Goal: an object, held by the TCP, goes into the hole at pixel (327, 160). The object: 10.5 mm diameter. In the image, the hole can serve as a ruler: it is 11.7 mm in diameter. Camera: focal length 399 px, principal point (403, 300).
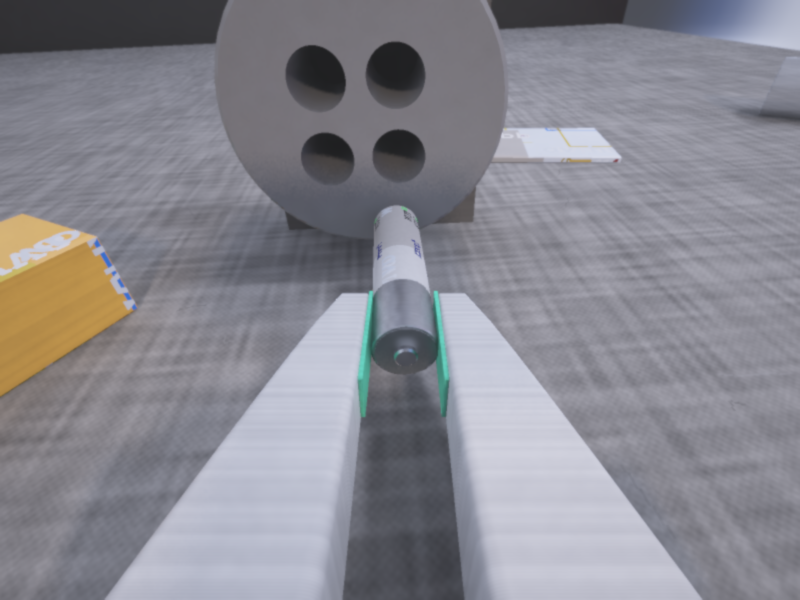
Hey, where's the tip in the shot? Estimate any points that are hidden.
(396, 225)

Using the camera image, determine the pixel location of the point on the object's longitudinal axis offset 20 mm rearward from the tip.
(399, 269)

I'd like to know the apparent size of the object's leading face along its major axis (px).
42 px

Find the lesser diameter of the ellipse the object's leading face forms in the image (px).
38 px

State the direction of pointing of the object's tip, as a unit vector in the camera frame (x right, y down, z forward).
[-0.05, -0.59, 0.80]

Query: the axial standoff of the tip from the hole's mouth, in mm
1 mm

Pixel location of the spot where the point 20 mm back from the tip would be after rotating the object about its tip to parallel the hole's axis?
(396, 272)

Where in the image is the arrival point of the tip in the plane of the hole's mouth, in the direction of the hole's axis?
(395, 223)

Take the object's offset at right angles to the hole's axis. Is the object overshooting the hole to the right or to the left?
right

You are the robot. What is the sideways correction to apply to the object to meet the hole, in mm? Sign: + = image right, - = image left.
-17 mm

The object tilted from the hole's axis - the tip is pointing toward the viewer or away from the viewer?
Away

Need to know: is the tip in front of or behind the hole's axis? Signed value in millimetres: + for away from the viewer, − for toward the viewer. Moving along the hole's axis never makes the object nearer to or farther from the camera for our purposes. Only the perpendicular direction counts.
+12

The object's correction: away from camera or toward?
Toward the camera.

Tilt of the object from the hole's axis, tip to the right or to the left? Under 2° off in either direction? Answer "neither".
neither
